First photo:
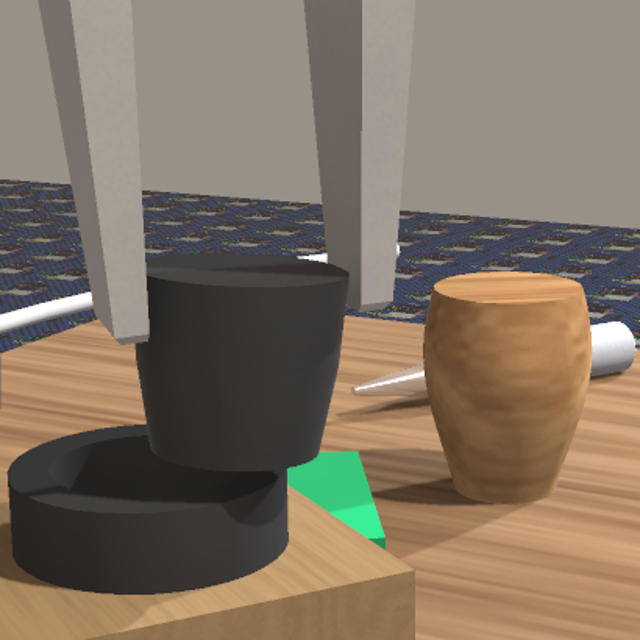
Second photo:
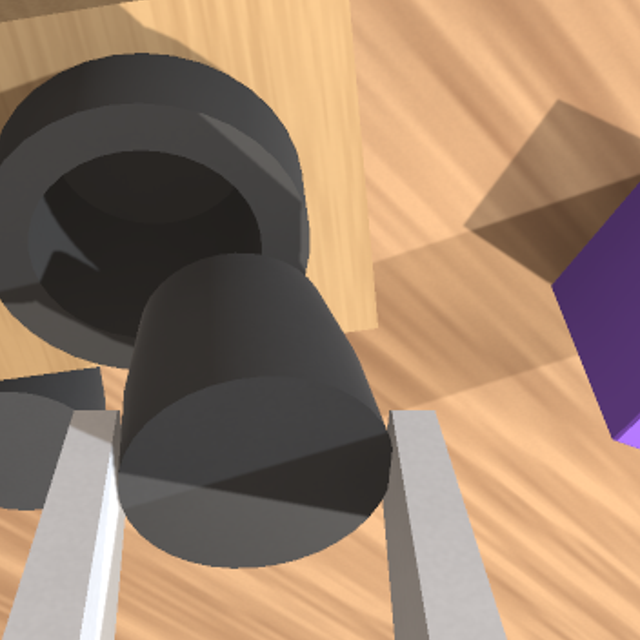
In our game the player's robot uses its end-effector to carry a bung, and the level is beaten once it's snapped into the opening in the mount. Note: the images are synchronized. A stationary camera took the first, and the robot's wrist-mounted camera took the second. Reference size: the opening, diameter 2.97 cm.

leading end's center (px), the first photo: [234, 448]
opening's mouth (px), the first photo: [148, 464]
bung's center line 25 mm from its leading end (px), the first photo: [240, 280]
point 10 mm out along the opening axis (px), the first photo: [145, 401]
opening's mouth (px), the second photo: [145, 251]
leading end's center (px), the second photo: [233, 330]
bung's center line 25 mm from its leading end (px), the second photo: [255, 469]
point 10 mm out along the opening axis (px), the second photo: [143, 301]
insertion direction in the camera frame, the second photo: [-0.04, -0.67, 0.74]
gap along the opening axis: 4.4 mm
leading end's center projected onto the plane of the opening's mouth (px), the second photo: [232, 308]
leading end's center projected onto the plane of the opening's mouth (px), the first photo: [235, 476]
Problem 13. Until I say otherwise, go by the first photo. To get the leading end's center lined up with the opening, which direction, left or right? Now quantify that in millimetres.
left, 13.0 mm
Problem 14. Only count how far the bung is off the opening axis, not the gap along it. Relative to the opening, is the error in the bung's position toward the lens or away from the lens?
Toward the lens
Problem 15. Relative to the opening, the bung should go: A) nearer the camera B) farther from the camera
B
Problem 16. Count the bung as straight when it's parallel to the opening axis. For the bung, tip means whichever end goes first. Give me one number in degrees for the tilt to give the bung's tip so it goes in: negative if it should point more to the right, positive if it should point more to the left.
-3°
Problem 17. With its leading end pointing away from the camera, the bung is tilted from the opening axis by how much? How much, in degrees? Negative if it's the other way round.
-3
